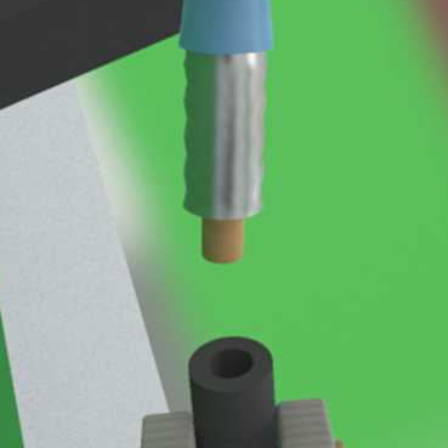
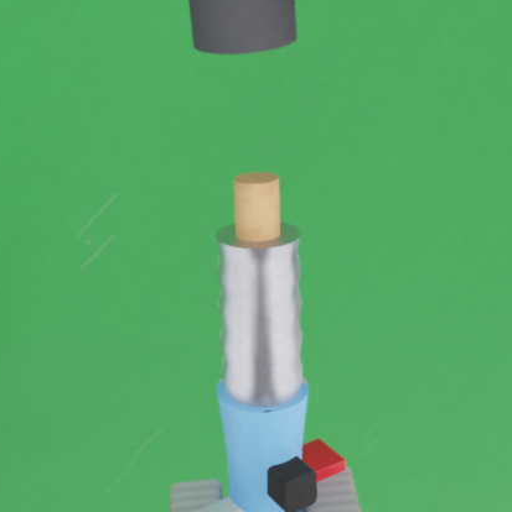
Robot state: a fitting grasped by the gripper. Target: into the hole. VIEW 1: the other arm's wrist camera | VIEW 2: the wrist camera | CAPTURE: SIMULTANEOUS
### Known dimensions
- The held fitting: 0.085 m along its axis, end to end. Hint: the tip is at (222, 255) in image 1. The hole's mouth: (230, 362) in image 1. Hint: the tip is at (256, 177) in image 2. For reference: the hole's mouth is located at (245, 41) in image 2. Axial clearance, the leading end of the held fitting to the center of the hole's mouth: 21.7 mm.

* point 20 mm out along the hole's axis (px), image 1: (222, 264)
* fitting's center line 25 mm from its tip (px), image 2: (260, 326)
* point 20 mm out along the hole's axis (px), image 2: (255, 167)
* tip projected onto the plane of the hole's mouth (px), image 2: (244, 41)
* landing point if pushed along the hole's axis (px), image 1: (230, 362)
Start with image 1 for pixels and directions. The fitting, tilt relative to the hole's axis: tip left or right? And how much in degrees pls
left, 5.0°
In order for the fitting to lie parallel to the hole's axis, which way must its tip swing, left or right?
right
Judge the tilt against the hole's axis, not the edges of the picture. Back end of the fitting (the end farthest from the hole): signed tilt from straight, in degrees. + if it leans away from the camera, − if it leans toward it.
5.8°
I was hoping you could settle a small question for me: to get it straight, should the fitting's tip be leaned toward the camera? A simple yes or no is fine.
No
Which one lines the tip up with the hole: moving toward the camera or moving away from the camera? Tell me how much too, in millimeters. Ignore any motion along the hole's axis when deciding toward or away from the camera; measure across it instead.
0 mm
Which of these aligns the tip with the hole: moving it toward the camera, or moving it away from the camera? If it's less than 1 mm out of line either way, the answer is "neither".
neither
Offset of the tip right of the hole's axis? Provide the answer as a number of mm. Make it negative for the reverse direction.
0
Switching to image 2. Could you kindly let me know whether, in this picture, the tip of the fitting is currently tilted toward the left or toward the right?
The tip is tilted toward the right.
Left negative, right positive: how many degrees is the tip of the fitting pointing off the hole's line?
3.0°
